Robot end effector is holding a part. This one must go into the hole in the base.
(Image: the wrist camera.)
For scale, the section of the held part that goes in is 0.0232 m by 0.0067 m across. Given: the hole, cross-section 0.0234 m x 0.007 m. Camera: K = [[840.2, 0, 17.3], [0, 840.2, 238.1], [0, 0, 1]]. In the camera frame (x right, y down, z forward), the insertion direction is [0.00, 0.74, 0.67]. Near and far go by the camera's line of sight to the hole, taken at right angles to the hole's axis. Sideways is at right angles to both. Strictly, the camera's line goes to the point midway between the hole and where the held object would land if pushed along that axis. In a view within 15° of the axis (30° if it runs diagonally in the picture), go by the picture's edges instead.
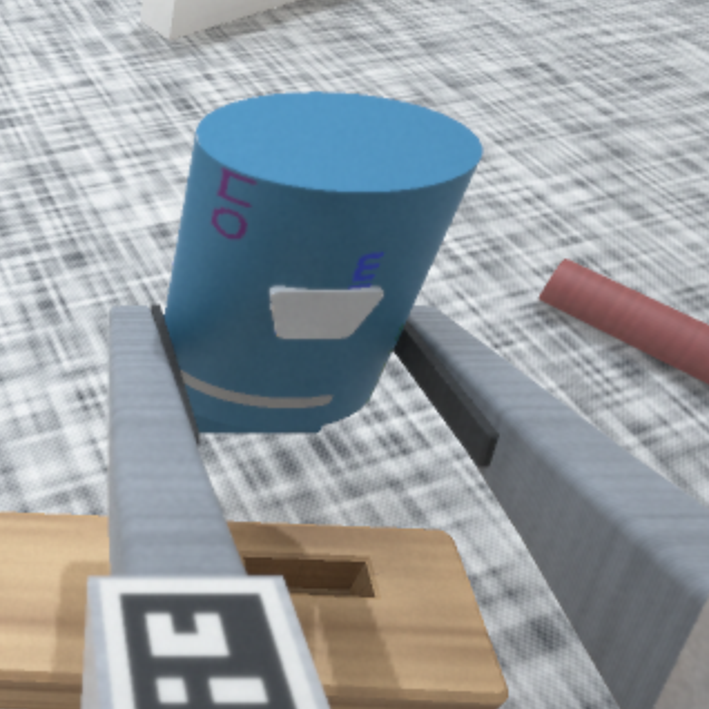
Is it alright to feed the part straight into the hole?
No. Turn the part 3 degrees clockwise, as seen from its upper end. Shift the part 19 mm right and 7 mm closer to the camera. Then push it straight in.

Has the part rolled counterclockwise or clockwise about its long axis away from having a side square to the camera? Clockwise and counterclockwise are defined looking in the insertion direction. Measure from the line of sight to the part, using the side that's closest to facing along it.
Counterclockwise

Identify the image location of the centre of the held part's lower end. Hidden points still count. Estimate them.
(250, 418)

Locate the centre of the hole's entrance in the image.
(309, 574)

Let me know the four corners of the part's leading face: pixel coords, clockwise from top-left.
(187, 404), (306, 404), (315, 433), (192, 433)

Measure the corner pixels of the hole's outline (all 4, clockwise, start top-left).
(243, 554), (366, 559), (376, 595), (249, 590)

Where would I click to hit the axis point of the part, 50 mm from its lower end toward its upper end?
(316, 207)

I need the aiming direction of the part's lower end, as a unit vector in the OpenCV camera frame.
[0.00, 0.74, 0.67]

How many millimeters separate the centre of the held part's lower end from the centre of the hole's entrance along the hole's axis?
28 mm

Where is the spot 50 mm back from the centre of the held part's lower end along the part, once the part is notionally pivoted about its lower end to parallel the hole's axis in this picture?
(316, 207)
